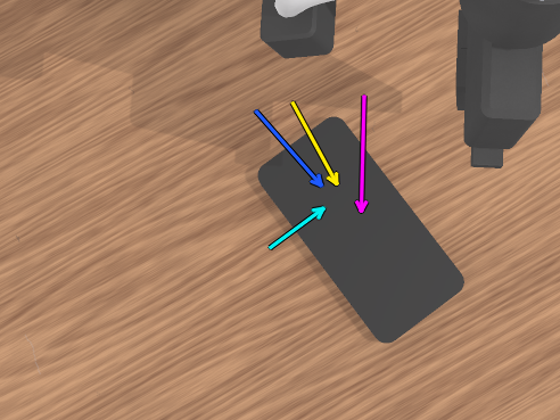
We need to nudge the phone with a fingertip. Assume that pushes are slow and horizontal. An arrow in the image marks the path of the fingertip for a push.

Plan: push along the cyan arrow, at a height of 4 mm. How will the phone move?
It slides, and turns clockwise by about 20° (seen from above).
